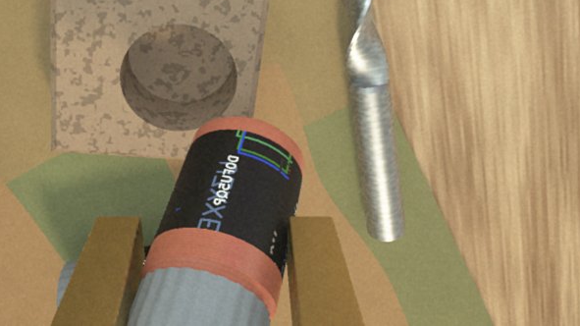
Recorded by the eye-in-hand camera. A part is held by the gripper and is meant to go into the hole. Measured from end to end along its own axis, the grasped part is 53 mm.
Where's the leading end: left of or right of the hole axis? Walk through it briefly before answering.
Leading end at (249, 150), hole at (178, 79)
Gap along the axis ≈ 12.5 mm
Pushed straight in, it lands at (246, 127)
Its miss has a component of 66.4 px right
Scale that way ≈ 3.73 px/mm
Offset = 66.4 / 3.73 = 17.8 mm
Answer: Right
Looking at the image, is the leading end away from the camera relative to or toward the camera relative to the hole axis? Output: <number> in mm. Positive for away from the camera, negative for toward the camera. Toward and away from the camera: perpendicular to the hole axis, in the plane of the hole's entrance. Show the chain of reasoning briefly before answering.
Leading end at (249, 150), hole at (178, 79)
Gap along the axis ≈ 12.5 mm
Pushed straight in, it lands at (246, 127)
Its miss has a component of 49.4 px away from the camera
Scale that way ≈ 3.36 px/mm
Offset = 49.4 / 3.36 = 14.7 mm
Answer: 14.7
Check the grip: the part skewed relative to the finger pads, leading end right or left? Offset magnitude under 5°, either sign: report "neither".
Right
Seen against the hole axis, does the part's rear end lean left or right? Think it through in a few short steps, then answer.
Leading end at (249, 150)
30 mm back along its center line: (218, 256)
If it were straight, that would be at (259, 225)
The difference has a component of 40.4 px left
At about 4.72 px/mm, that's 40.4 / 4.72 = 8.6 mm
Its rear end leans asin(8.6 / 30) = 17° that way, so its leading end points right
Answer: Left
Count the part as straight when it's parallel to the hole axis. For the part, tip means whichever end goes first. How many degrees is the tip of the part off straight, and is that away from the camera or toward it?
20°, toward the camera
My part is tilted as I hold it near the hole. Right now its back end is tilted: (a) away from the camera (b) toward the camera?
a
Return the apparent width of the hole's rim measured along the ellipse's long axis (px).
117 px
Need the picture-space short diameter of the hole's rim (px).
106 px
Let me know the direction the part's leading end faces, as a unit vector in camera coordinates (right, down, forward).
[0.23, -0.65, 0.72]
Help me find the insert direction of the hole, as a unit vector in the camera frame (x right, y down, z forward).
[-0.06, -0.37, 0.93]
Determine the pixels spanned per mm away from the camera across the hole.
3.5
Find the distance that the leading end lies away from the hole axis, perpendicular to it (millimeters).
23.1 mm
